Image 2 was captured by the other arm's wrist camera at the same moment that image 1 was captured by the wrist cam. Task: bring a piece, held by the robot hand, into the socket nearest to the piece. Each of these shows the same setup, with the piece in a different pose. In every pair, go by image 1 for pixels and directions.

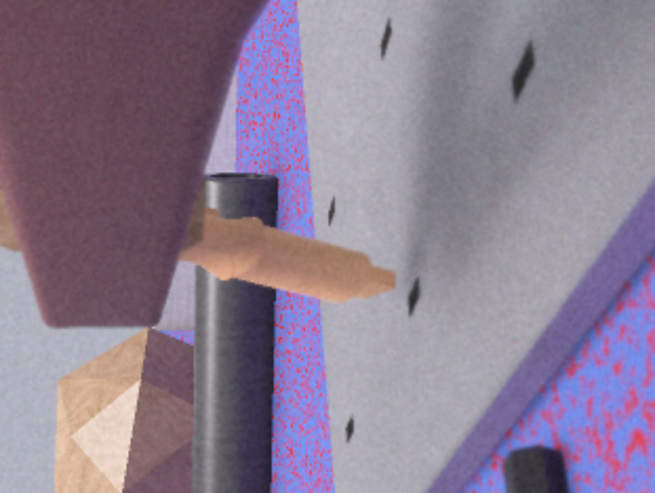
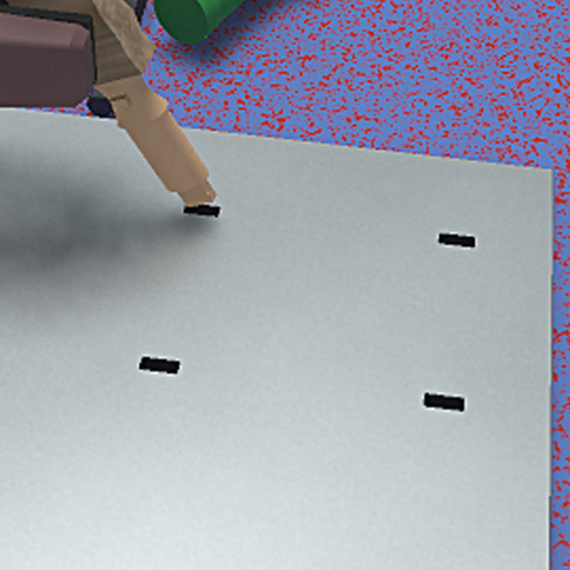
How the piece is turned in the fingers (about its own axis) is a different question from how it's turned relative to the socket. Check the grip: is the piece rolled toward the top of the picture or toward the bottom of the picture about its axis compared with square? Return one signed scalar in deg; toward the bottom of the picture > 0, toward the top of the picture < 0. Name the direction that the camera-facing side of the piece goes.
9

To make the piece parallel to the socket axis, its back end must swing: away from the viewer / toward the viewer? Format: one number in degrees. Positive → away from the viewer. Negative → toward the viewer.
27

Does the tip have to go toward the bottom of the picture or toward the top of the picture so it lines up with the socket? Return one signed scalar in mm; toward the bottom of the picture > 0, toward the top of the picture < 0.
1.4

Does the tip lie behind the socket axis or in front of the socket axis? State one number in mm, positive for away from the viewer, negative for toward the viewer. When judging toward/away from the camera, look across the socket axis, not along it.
1.1

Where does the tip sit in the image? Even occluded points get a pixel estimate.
[380, 285]

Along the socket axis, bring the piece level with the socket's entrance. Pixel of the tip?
[411, 285]

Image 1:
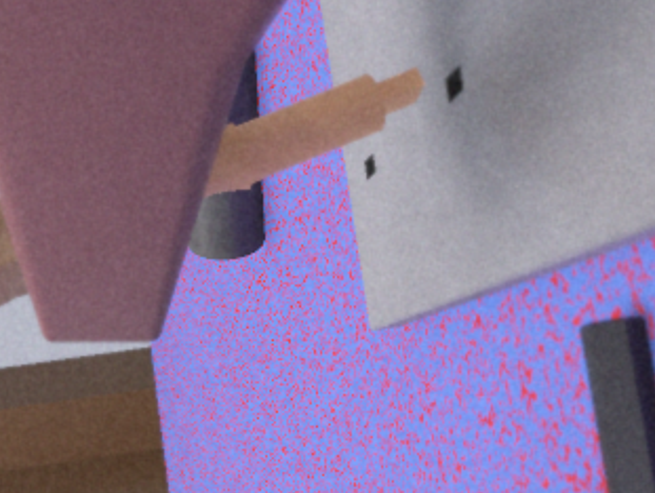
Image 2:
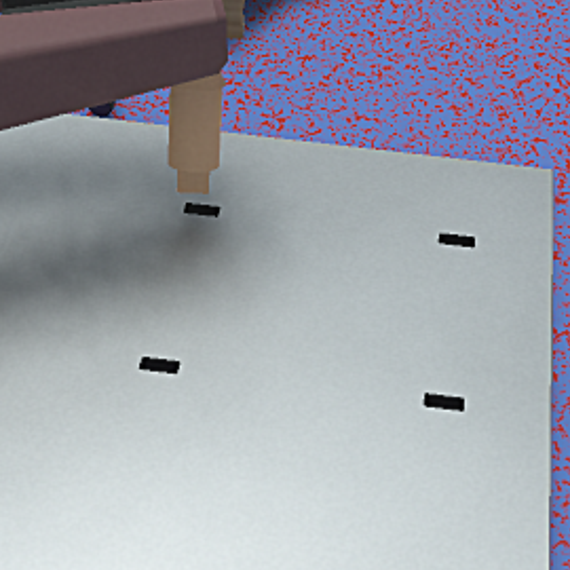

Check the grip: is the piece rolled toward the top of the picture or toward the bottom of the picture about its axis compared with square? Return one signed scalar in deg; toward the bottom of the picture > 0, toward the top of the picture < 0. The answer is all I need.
13

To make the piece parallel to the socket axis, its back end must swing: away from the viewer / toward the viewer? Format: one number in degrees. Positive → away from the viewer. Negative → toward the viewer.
3

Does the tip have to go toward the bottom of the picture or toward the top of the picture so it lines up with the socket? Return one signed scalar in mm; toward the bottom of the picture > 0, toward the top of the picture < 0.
0.5

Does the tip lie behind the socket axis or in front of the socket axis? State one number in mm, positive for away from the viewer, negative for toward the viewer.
-1.5

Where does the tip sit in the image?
[416, 85]

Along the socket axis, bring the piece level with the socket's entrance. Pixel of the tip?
[457, 79]

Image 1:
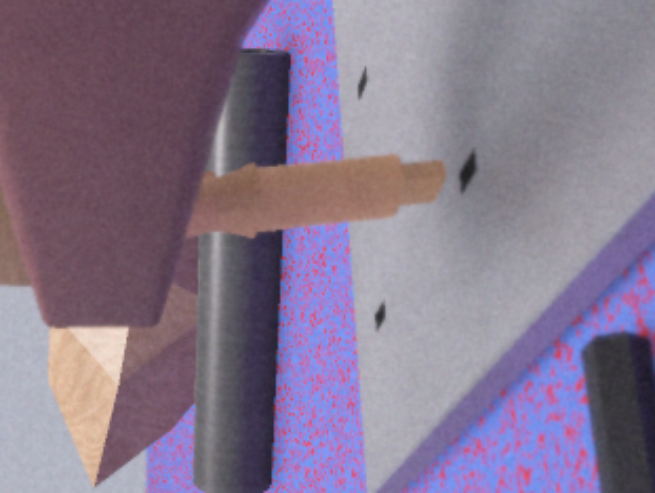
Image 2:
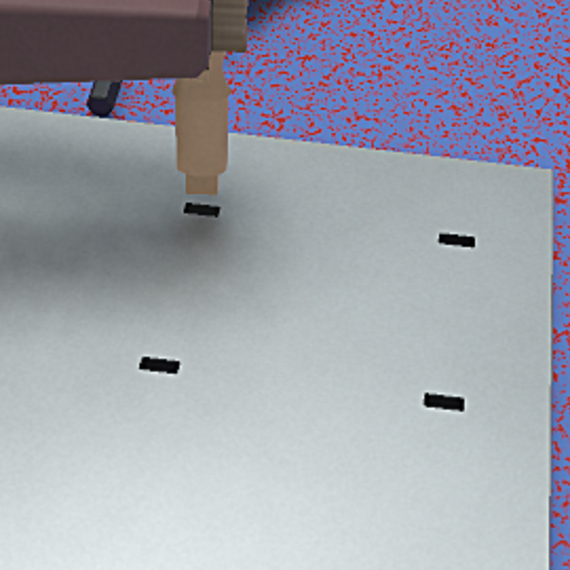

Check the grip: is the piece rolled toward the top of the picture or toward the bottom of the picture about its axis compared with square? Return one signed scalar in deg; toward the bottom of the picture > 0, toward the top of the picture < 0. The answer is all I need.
-1

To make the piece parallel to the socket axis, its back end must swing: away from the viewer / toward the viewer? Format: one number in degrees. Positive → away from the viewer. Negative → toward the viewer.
4

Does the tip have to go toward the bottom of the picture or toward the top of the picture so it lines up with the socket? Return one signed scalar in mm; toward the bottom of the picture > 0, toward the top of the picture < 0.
-1.0

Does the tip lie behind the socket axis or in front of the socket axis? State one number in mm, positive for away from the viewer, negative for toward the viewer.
-0.7

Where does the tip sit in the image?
[438, 181]

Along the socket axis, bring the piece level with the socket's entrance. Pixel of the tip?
[469, 181]

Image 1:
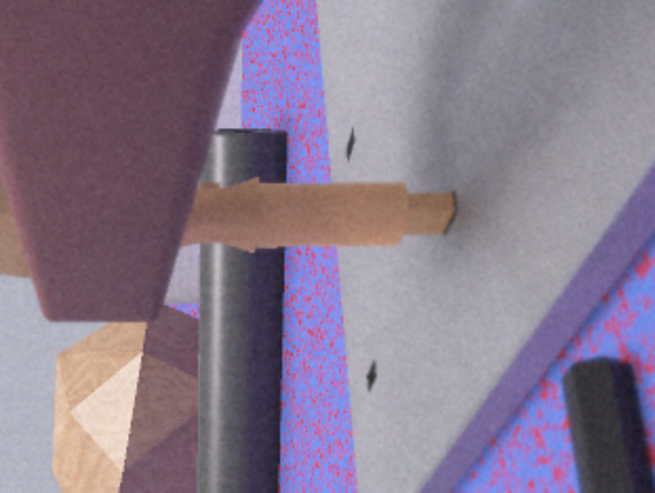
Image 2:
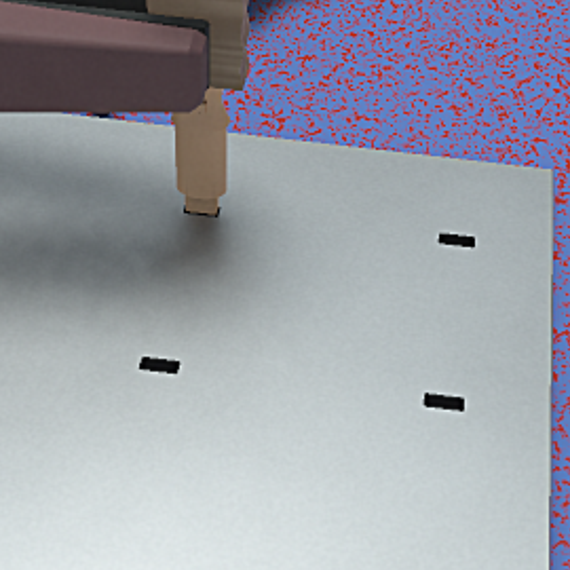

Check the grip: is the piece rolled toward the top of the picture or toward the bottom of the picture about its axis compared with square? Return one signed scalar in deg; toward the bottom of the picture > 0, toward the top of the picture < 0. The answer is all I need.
0

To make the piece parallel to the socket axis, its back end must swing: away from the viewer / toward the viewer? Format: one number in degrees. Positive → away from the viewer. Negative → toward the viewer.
0

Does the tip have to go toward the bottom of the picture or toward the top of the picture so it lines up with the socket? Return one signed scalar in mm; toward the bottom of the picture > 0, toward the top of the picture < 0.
0.0

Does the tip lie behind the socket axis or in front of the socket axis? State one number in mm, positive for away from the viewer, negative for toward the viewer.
0.0

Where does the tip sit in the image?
[447, 214]

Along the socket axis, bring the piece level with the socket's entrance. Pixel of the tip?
[449, 214]

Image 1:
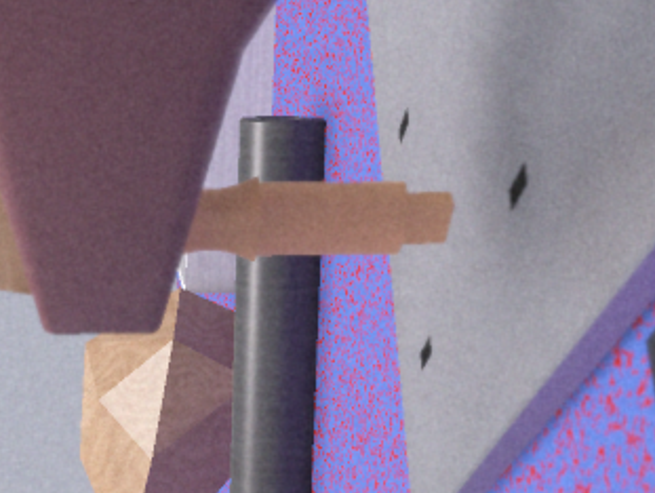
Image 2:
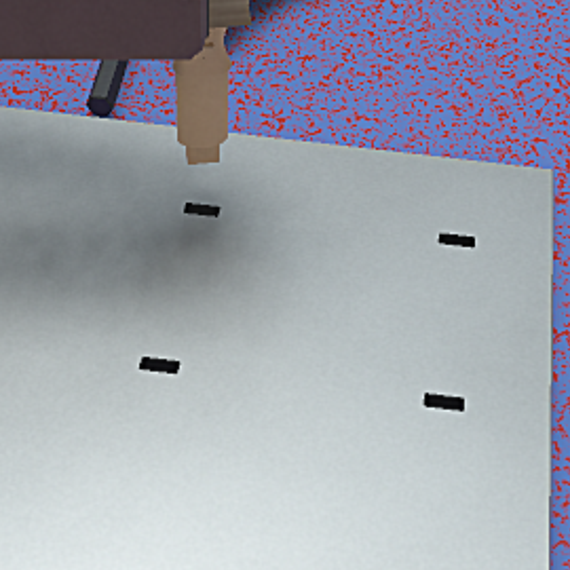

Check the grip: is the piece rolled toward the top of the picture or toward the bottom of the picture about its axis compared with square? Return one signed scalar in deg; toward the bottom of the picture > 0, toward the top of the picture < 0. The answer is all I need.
-19

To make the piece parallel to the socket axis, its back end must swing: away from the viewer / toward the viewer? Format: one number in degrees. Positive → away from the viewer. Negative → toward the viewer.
0

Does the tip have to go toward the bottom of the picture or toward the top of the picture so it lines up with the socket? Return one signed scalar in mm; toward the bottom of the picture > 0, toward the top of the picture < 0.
-3.4

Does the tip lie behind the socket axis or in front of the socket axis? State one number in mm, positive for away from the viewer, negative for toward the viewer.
-2.6

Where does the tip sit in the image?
[448, 218]

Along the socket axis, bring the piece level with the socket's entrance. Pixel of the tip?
[524, 218]
